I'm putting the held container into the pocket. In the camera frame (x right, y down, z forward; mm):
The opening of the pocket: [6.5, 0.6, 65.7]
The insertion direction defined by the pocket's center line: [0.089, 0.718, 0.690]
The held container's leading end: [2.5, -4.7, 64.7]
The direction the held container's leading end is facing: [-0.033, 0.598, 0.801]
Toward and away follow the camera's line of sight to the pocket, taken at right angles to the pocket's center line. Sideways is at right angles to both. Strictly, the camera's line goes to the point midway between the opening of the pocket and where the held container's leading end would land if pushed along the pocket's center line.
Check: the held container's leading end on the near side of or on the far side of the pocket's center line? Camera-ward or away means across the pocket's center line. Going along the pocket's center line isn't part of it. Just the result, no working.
far side
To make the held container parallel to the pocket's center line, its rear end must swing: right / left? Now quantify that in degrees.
7 degrees left
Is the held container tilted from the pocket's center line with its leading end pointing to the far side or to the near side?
far side
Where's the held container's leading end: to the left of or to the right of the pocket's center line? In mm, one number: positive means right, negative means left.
-4
